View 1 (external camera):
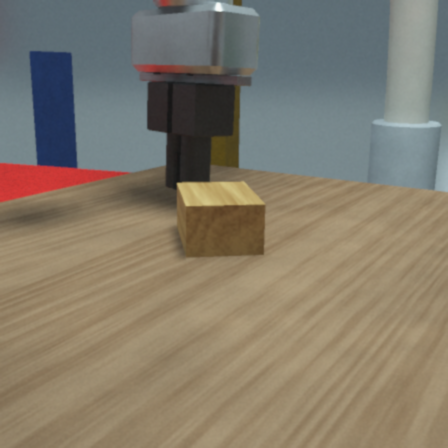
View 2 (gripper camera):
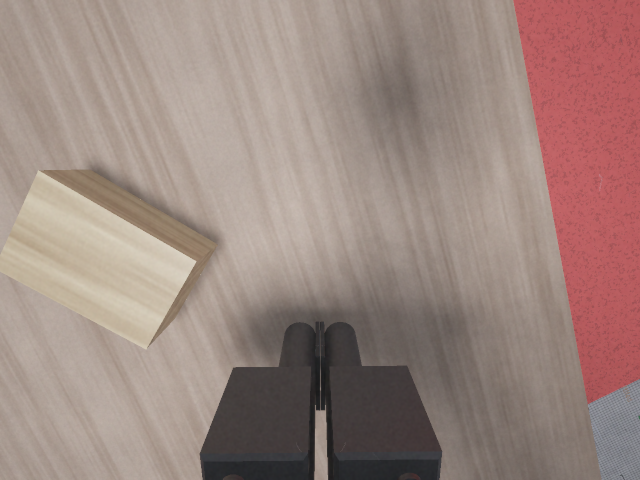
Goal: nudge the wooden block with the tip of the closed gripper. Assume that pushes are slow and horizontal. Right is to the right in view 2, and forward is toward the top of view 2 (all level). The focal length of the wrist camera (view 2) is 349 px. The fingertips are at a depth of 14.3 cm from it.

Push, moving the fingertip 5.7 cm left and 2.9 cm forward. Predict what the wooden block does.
It slides along with almost no turn.

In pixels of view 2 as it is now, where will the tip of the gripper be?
(174, 278)
